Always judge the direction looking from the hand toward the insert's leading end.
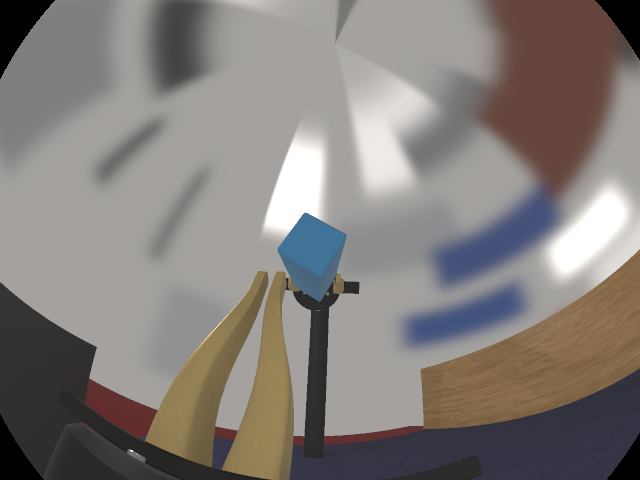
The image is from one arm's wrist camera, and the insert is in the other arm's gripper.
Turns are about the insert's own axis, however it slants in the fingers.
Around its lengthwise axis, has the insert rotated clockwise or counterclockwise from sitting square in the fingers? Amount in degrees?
28° counterclockwise
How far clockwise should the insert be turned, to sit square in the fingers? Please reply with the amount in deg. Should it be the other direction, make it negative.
+28
